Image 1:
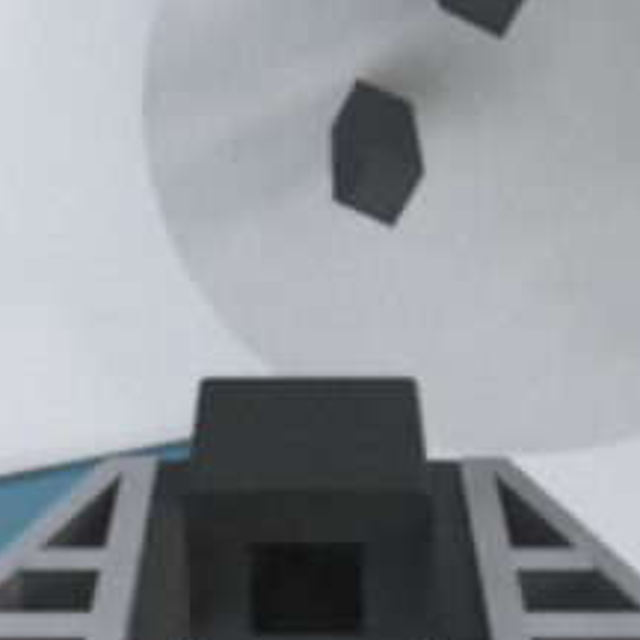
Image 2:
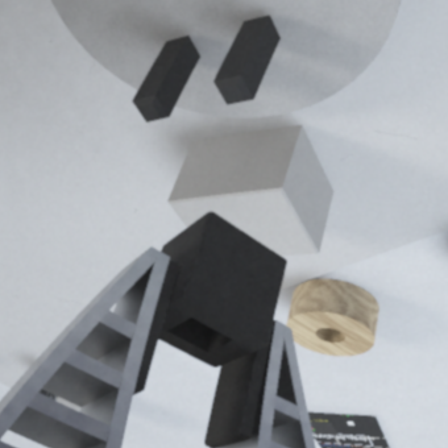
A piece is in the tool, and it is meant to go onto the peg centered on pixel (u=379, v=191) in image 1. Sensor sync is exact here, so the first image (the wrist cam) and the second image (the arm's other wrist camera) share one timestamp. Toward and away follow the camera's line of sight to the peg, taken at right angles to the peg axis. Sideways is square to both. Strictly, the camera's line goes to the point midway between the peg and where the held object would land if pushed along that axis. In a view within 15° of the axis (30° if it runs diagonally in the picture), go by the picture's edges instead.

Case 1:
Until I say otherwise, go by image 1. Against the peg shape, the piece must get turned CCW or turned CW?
CW
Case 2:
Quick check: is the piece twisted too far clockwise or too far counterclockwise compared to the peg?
counterclockwise
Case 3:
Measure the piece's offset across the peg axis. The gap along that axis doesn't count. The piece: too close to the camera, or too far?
Too far
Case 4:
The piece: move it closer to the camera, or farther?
Closer
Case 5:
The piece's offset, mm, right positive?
-8 mm
